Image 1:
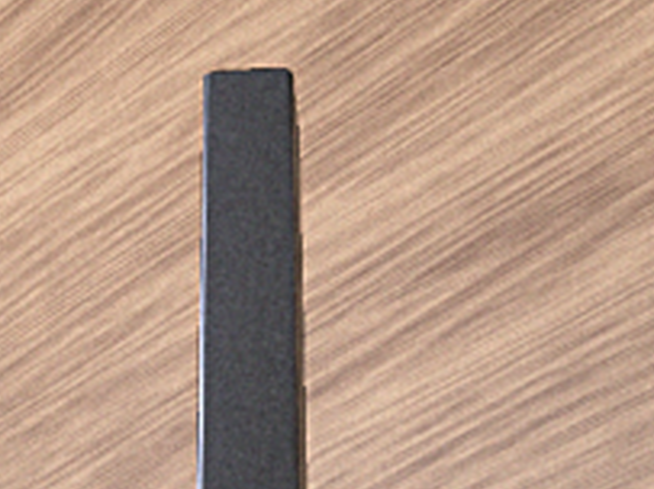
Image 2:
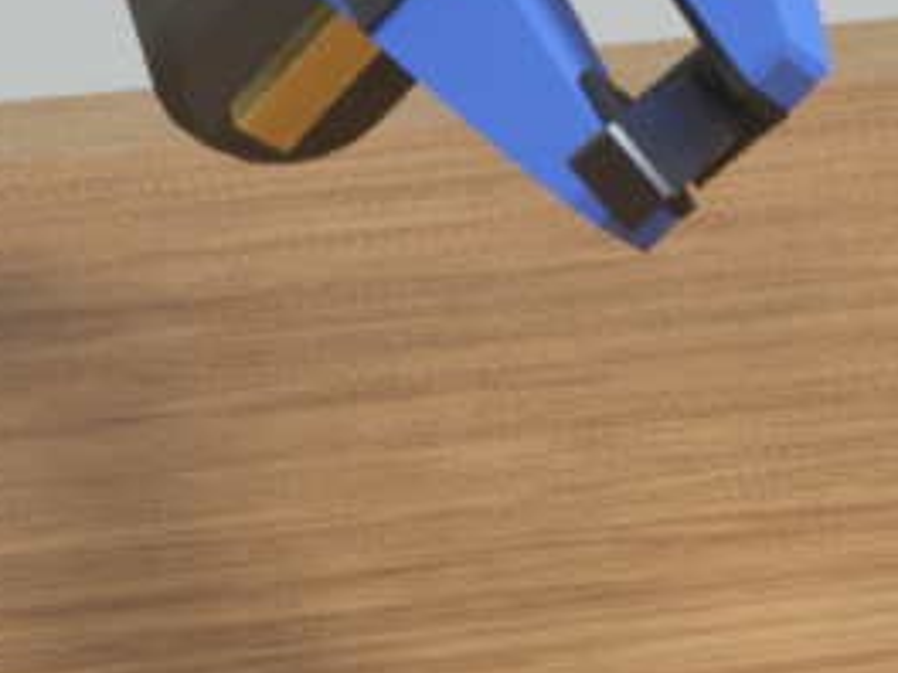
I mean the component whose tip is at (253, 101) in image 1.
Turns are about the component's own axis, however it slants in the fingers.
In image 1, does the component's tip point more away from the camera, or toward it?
away
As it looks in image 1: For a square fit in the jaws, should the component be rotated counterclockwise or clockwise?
clockwise
